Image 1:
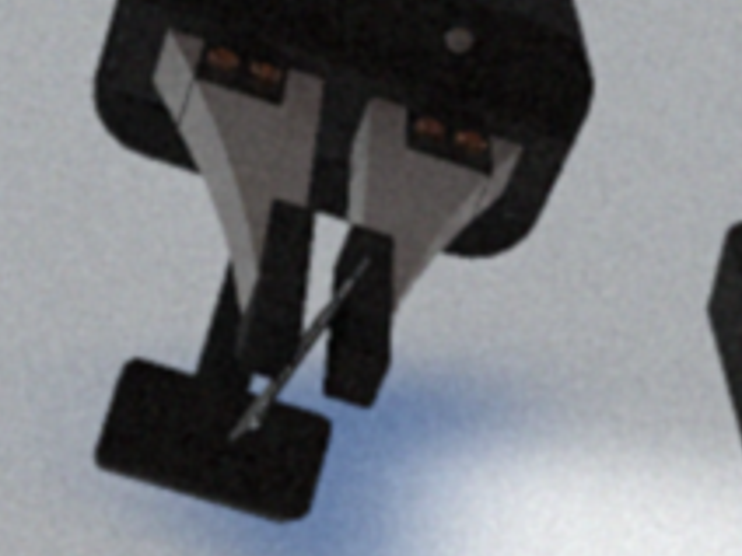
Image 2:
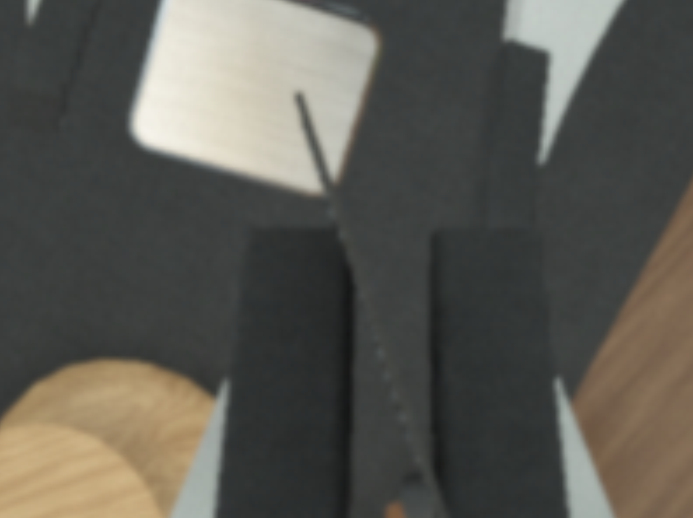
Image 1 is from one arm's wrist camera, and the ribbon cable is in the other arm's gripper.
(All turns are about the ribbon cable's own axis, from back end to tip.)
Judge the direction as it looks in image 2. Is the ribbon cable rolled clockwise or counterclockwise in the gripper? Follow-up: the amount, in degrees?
19 degrees counterclockwise
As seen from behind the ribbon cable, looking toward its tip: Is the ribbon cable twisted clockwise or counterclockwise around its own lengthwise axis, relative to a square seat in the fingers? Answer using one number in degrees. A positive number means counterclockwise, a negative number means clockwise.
19
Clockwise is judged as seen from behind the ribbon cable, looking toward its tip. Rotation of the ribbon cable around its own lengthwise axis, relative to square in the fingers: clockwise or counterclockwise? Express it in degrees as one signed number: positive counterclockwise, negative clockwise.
19
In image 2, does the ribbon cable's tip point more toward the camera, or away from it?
away
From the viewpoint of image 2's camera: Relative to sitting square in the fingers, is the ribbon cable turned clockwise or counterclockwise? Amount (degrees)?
19 degrees counterclockwise
